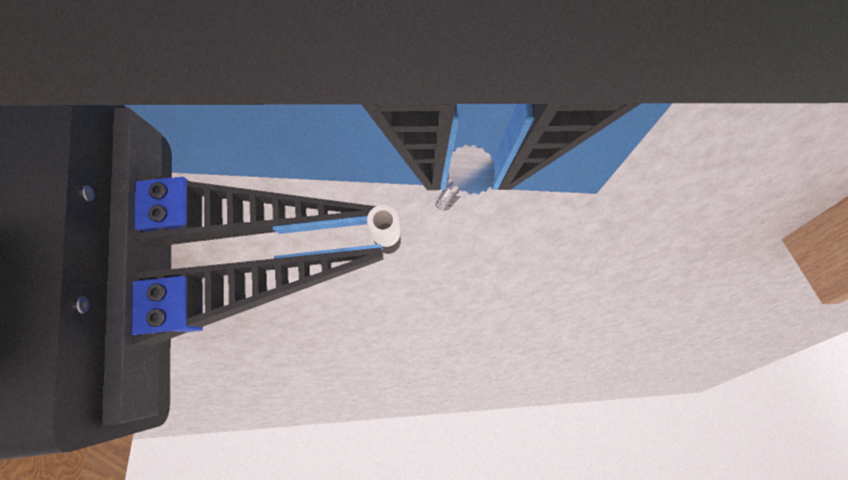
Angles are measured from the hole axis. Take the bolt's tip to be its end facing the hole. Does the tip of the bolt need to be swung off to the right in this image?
Yes.
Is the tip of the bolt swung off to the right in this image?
No.
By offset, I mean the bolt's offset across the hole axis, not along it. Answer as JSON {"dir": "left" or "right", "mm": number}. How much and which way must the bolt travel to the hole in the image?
{"dir": "left", "mm": 17.7}
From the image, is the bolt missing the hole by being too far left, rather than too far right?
No
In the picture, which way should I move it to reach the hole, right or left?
left
